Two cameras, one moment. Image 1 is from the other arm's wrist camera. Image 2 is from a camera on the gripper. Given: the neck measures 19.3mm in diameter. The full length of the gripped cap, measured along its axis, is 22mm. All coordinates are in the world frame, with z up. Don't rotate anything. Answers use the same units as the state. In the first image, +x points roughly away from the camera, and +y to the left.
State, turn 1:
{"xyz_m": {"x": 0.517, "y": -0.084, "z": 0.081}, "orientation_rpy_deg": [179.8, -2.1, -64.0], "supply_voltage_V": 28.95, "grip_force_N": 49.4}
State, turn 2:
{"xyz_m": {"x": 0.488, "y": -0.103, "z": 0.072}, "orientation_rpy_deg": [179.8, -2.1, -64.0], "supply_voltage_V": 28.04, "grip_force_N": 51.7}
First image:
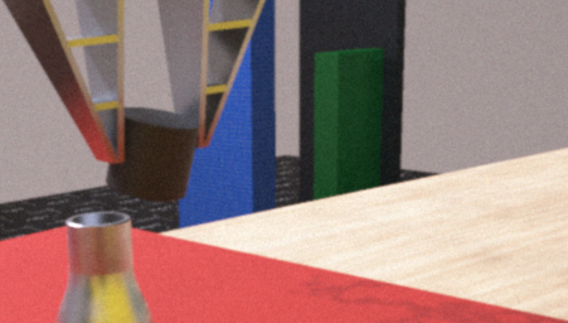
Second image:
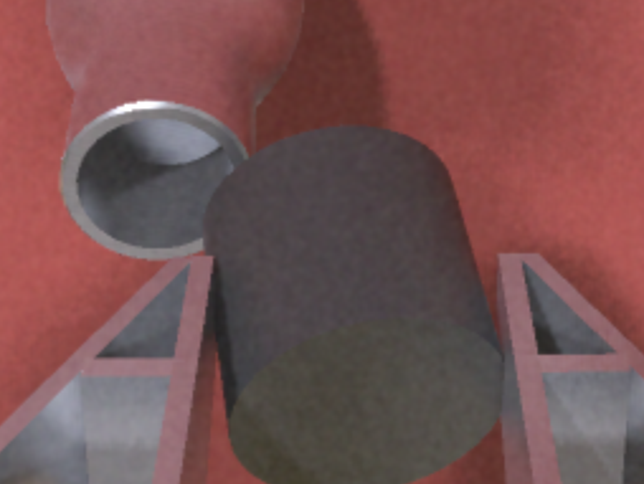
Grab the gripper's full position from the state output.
{"x": 0.488, "y": -0.103, "z": 0.072}
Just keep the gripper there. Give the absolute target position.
{"x": 0.488, "y": -0.103, "z": 0.072}
